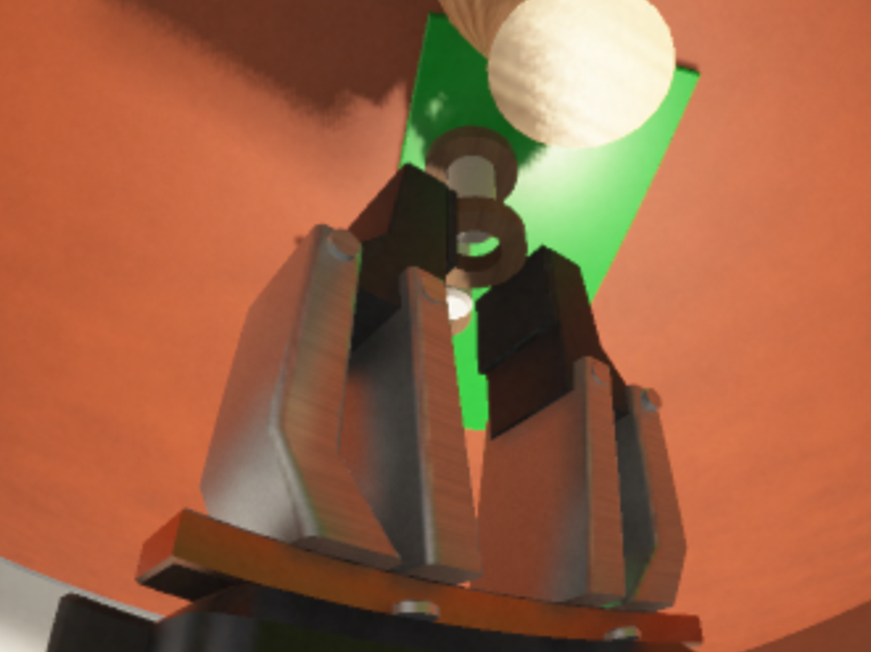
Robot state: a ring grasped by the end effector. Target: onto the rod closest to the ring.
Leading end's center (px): (473, 235)
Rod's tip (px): (472, 230)
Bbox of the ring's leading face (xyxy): [420, 195, 525, 272]
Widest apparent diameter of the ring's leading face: 105 px
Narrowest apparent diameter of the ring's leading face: 77 px
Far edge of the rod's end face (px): (473, 244)
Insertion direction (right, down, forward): [0.00, -0.63, 0.77]
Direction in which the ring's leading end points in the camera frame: [0.00, -0.64, 0.77]
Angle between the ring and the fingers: 1°
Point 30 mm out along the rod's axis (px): (476, 344)
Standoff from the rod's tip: 1.8 mm
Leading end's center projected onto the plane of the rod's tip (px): (473, 230)
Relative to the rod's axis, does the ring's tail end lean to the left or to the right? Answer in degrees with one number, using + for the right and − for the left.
0
